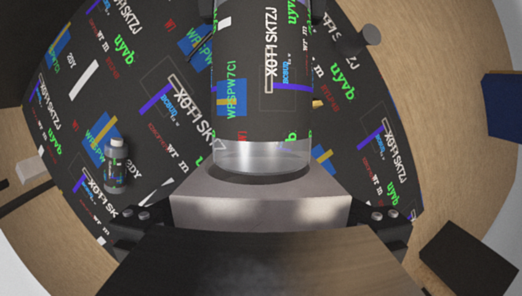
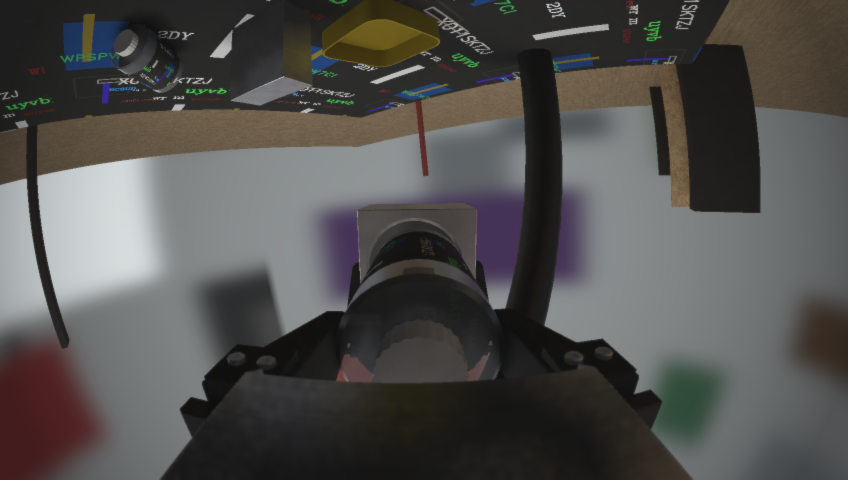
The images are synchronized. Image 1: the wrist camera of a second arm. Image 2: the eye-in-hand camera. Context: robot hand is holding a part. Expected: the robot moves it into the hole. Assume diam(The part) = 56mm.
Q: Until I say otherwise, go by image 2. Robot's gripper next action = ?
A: Move the part 2.7 mm left and 2.4 mm up in the image. Then slide it straight in.
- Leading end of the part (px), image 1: (261, 160)
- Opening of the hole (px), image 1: (257, 164)
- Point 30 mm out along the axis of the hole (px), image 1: (257, 114)
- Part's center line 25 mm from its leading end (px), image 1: (261, 116)
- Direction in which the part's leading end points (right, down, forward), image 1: [0.00, 0.98, 0.21]
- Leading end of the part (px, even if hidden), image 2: (418, 271)
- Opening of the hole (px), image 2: (414, 266)
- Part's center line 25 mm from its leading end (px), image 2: (418, 283)
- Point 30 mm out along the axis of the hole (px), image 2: (413, 280)
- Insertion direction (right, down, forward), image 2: [-0.02, -0.17, 0.99]
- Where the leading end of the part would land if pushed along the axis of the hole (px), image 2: (418, 270)
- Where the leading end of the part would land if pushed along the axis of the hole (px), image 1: (261, 166)
